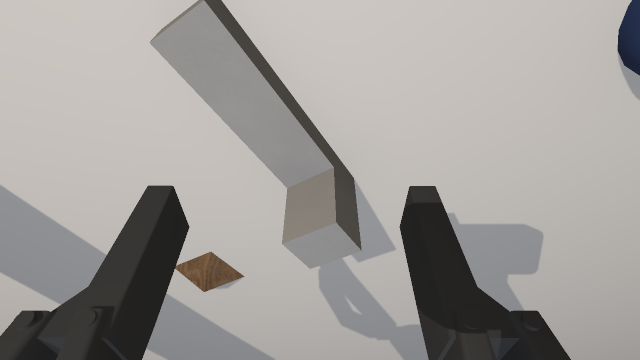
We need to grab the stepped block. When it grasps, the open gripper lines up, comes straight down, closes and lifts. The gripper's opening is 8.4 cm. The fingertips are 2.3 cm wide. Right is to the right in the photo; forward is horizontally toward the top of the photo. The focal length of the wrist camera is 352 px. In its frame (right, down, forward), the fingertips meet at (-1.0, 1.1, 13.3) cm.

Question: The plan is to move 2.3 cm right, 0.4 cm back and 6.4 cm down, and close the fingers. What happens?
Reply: A finger hits the stepped block on the way in.
